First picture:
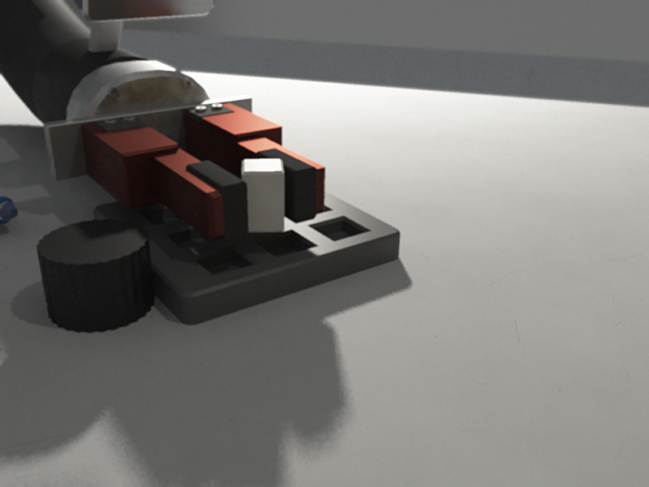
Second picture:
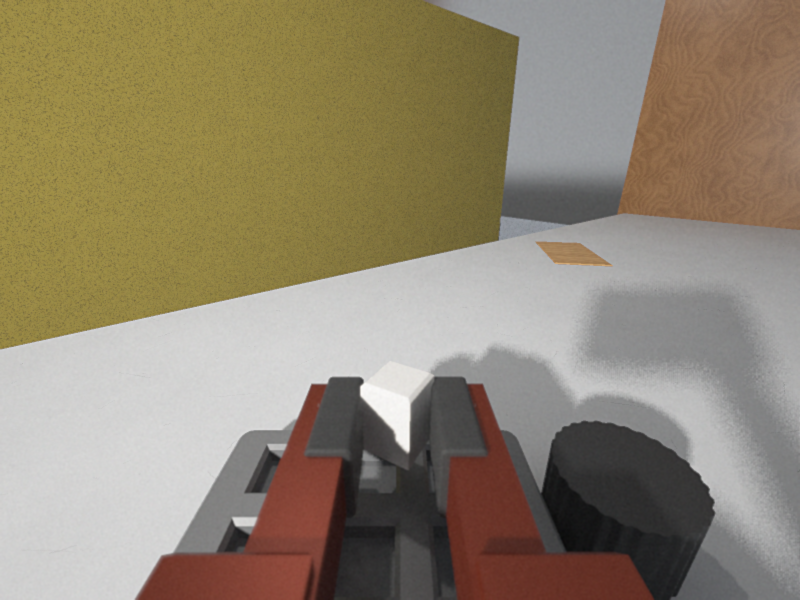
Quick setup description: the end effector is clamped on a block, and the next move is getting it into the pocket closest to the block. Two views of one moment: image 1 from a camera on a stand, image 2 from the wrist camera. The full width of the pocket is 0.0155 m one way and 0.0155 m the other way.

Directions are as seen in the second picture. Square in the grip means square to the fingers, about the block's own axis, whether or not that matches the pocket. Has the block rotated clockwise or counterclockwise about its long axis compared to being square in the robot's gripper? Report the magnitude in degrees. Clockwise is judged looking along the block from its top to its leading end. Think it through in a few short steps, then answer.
Across its leading end, its midline runs from [380, 437] to [417, 453]
Square in the fingers, that would run from [377, 445] to [420, 445]
So it's rolled about 30° clockwise
Final answer: Clockwise, 30°

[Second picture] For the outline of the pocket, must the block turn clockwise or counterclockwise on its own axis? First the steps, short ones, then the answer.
Across its leading end, its midline runs from [380, 437] to [417, 453]
Matched to the pocket, that would run from [377, 445] to [420, 445]
So it's rolled about 30° clockwise
Final answer: Counterclockwise

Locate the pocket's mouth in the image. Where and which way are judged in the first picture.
[284, 242]

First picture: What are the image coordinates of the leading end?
[263, 225]

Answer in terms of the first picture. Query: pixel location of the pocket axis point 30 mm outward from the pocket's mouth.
[284, 165]

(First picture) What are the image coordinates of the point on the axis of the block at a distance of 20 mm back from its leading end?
[262, 172]

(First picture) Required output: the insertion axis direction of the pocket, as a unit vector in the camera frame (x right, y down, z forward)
[-0.02, 0.91, 0.42]

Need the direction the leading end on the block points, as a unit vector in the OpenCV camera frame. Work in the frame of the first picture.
[-0.02, 0.91, 0.42]

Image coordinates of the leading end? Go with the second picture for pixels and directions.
[398, 445]

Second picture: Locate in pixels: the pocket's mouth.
[370, 466]

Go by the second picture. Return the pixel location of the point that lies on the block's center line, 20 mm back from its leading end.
[398, 386]

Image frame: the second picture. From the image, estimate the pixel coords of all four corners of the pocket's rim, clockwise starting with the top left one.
[347, 447], [396, 447], [395, 489], [339, 489]

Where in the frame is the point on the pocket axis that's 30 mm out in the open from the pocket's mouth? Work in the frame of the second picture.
[366, 381]

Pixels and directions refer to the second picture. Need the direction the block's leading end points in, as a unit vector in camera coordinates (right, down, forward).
[0.00, 0.93, 0.37]

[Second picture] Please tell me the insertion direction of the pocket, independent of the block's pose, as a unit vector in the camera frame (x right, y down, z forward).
[0.00, 0.93, 0.37]

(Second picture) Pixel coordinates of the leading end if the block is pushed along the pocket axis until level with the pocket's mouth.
[398, 468]

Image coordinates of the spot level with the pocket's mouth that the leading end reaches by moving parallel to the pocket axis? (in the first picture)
[264, 247]

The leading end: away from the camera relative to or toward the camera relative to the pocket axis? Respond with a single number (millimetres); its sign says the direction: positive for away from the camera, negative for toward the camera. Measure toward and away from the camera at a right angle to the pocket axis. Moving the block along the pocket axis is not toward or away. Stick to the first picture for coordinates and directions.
-3.9

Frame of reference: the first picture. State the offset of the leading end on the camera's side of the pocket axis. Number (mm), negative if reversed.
3.9
